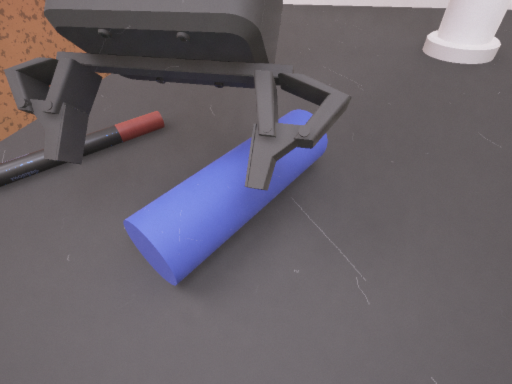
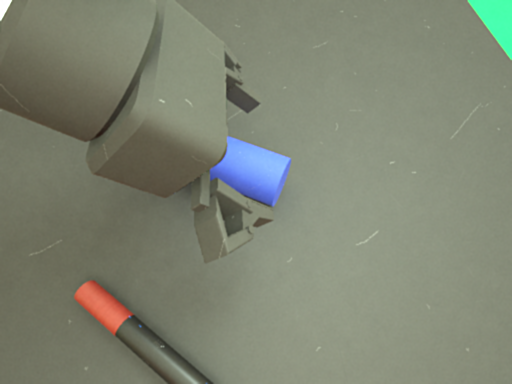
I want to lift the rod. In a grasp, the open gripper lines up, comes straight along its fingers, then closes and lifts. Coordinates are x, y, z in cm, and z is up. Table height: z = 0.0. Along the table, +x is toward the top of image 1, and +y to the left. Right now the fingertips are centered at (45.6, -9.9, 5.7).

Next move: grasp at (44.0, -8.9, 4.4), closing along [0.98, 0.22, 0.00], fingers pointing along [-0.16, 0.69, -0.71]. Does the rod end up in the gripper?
No
